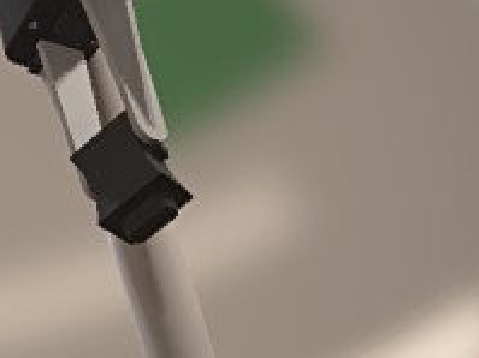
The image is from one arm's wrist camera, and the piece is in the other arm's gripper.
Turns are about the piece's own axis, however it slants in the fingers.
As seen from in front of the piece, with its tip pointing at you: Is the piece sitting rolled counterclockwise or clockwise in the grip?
clockwise
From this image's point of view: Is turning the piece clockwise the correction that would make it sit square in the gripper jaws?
no
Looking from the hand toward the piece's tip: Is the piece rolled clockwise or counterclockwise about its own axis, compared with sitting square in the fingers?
counterclockwise
